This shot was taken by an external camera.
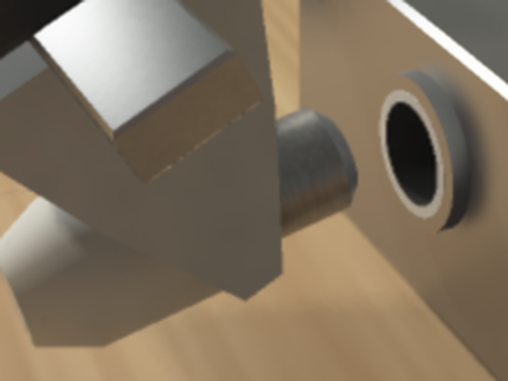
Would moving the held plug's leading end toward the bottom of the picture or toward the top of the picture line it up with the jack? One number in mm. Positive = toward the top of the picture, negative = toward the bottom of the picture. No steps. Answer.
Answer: -2.6

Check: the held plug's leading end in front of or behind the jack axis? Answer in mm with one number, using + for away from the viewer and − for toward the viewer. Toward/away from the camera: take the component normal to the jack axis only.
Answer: -6.5

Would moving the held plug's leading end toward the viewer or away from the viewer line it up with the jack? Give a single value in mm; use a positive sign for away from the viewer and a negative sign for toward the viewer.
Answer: 6.5

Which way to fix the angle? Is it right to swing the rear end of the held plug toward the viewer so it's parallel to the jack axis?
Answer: yes

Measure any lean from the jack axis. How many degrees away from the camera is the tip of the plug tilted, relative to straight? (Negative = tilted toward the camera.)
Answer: -7°

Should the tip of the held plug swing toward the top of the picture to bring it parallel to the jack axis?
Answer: no
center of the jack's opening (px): (411,154)
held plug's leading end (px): (339,151)
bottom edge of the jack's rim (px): (424,206)
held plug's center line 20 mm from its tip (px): (193,217)
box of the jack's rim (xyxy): [385, 101, 438, 206]
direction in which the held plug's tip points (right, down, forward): [0.88, -0.39, 0.28]

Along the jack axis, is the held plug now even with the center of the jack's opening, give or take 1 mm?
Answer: no
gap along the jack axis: 12.5 mm
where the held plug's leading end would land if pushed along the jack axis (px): (427,129)
